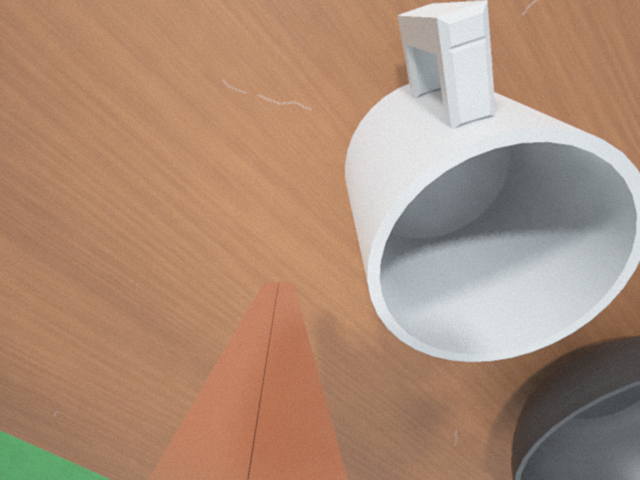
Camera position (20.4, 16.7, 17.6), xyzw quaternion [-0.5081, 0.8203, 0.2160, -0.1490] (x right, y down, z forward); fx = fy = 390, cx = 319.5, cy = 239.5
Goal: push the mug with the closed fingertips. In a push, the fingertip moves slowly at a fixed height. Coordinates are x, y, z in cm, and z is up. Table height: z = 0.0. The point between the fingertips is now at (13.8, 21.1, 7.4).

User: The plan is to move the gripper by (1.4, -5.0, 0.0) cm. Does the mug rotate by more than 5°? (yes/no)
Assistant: yes

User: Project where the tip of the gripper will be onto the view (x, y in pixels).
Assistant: (409, 192)

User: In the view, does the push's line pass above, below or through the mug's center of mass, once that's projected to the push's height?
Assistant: Above it
